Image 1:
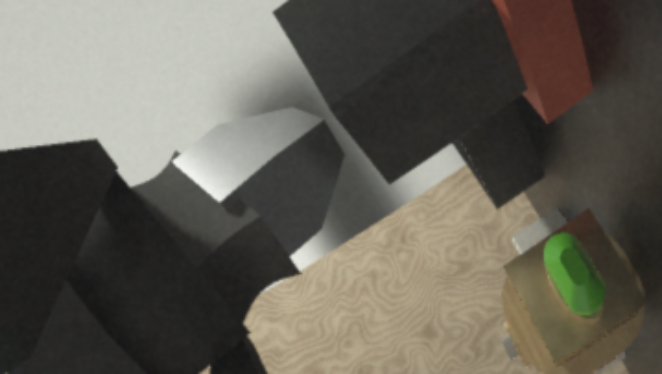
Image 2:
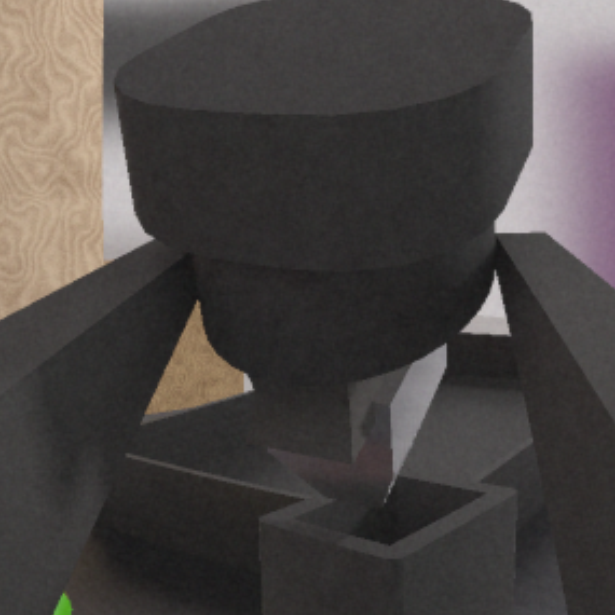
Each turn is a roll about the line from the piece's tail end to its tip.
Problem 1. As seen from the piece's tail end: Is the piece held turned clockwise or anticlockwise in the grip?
Clockwise
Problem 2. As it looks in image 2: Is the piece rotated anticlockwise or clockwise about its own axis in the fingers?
Clockwise
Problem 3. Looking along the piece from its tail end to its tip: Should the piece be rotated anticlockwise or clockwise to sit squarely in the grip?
Anticlockwise
